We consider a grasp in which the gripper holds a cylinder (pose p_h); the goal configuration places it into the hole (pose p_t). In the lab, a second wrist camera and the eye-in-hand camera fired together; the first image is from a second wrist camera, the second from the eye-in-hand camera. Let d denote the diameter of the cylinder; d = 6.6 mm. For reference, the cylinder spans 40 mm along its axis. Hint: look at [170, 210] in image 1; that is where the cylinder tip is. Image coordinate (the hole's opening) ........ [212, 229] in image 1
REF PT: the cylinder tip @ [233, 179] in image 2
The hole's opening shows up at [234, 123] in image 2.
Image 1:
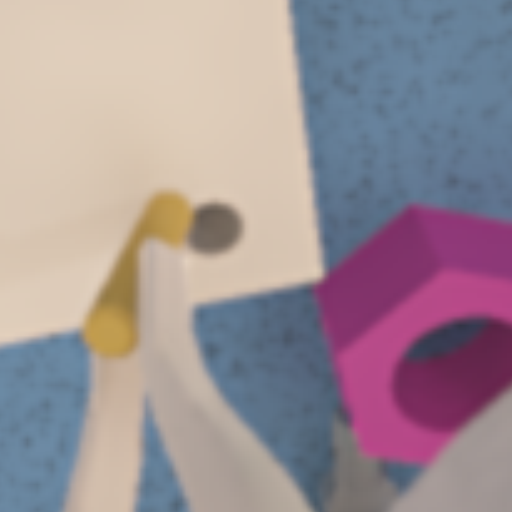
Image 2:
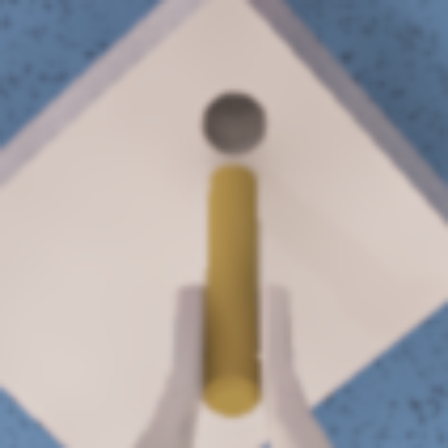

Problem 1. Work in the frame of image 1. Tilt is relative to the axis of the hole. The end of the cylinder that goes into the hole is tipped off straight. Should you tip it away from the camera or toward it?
toward
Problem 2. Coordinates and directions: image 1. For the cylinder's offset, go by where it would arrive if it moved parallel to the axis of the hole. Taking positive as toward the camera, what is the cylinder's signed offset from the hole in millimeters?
+5 mm
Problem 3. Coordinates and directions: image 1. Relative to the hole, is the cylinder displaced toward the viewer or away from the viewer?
Toward the viewer
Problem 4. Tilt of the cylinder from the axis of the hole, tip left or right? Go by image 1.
Right
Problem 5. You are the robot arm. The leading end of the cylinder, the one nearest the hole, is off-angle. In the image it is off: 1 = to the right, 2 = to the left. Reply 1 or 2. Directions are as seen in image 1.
1
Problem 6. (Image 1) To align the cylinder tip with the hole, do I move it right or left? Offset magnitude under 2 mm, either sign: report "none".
Right
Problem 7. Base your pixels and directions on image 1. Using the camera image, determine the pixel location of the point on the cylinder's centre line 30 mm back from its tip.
[126, 299]
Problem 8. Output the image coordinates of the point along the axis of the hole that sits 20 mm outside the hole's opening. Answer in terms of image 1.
[234, 311]
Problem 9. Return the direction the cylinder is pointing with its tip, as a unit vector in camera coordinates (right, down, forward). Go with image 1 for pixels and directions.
[0.19, -0.37, 0.91]
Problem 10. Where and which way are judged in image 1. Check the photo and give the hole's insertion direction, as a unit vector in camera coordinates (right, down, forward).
[-0.10, -0.53, 0.84]
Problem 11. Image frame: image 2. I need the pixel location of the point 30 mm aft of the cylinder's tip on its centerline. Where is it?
[232, 340]
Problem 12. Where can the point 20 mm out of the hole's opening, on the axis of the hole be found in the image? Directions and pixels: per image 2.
[234, 173]
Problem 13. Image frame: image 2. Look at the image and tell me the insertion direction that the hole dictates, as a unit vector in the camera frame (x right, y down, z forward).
[0.00, -0.38, 0.92]
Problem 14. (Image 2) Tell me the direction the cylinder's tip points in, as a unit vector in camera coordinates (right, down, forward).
[0.00, -0.67, 0.75]
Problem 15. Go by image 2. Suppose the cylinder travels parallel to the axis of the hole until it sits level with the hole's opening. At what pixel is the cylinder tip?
[233, 176]
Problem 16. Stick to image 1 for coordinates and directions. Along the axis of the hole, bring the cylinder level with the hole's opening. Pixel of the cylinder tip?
[169, 207]
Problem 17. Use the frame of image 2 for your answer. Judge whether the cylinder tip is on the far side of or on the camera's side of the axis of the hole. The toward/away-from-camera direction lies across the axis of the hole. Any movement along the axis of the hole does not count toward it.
Far side
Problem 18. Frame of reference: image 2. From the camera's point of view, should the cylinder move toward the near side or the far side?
Toward the near side.
